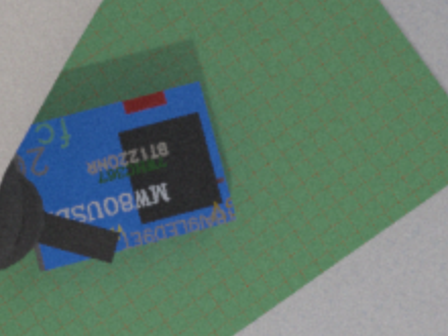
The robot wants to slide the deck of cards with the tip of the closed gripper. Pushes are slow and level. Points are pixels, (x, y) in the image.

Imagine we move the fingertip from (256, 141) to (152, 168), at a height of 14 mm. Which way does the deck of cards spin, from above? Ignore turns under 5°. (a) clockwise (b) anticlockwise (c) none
c
